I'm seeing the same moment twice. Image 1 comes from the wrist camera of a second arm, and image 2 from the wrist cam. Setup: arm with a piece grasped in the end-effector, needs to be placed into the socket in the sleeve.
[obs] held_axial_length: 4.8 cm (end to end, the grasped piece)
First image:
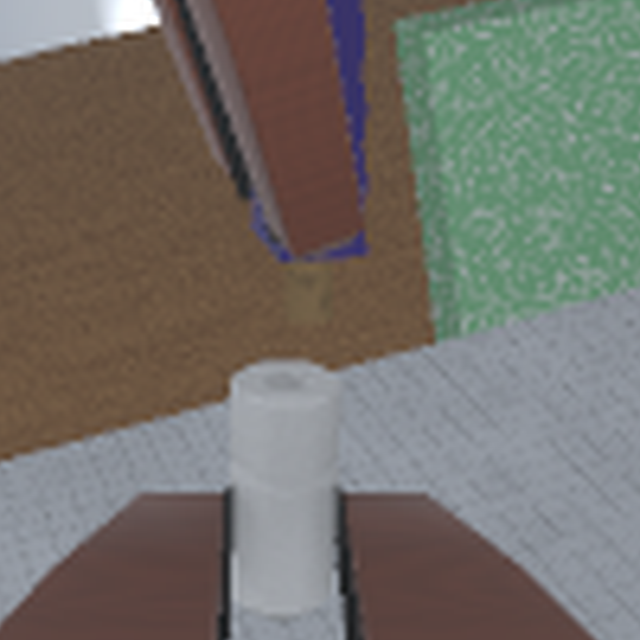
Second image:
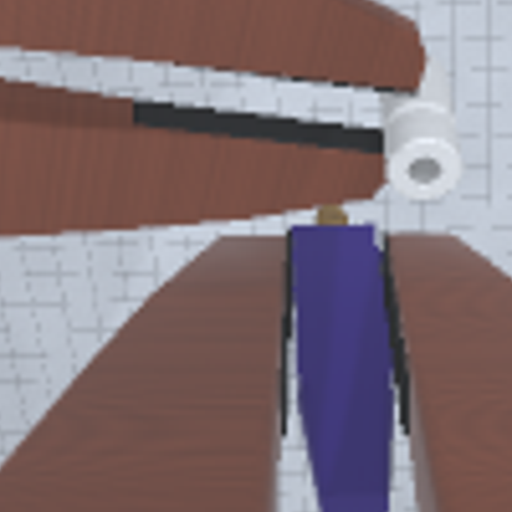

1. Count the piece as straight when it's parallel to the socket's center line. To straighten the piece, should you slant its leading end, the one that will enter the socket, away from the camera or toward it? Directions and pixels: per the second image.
toward
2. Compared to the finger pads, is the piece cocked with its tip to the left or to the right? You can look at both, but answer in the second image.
Left
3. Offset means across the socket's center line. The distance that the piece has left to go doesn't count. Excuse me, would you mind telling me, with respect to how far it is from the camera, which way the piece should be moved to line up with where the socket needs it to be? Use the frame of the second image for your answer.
Farther from the camera
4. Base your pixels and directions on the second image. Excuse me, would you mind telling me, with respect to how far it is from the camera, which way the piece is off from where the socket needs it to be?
Too near the camera
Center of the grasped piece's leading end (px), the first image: x=309, y=316
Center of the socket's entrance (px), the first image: x=287, y=380
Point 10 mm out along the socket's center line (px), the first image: x=290, y=278
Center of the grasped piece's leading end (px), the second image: x=331, y=216
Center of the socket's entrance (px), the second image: x=425, y=171
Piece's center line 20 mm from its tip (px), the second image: x=339, y=321
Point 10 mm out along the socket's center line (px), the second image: x=431, y=219
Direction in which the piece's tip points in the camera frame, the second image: [-0.03, -0.52, 0.85]
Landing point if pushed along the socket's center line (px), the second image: x=329, y=162
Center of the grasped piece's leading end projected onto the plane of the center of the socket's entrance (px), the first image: x=303, y=440
